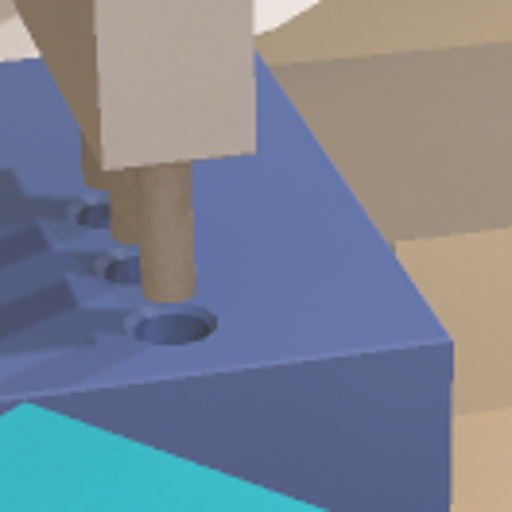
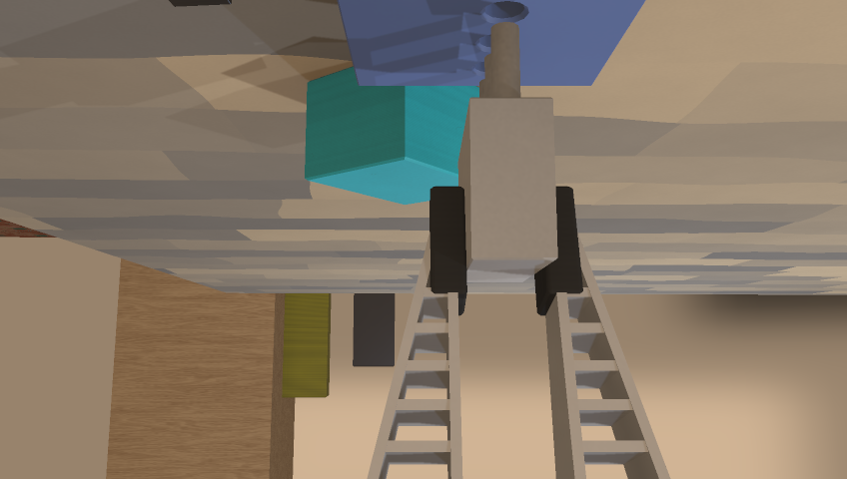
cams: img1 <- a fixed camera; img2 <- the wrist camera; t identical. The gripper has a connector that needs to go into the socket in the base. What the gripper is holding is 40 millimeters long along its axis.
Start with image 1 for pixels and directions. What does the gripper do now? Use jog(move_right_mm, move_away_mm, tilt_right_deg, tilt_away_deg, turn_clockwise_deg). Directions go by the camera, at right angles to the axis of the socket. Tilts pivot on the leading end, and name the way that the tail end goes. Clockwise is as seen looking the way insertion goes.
jog(0.1, -0.3, 0, 0, 0)
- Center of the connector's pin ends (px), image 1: (137, 233)
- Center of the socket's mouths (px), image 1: (140, 265)
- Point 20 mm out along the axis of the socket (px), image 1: (130, 51)
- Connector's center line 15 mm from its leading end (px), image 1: (130, 73)
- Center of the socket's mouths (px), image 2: (497, 43)
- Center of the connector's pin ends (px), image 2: (497, 57)
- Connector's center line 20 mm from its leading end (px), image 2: (499, 162)
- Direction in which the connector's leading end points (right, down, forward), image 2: [0.00, -0.99, 0.16]
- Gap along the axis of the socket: 2.9 mm
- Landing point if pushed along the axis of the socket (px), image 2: (497, 42)
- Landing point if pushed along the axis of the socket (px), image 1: (139, 263)
